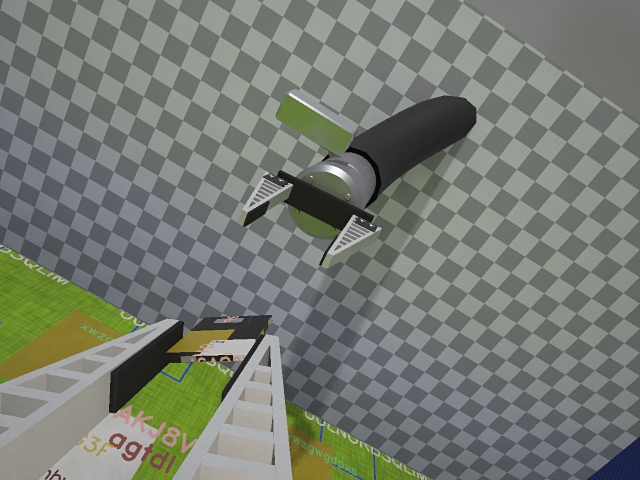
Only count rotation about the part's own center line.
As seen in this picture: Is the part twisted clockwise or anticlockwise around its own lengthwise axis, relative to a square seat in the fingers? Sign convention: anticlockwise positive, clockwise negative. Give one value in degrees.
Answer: 11

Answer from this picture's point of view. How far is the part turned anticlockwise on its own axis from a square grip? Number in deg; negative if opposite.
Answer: 11

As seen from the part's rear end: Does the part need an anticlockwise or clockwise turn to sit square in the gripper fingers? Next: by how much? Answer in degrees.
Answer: 11 degrees clockwise
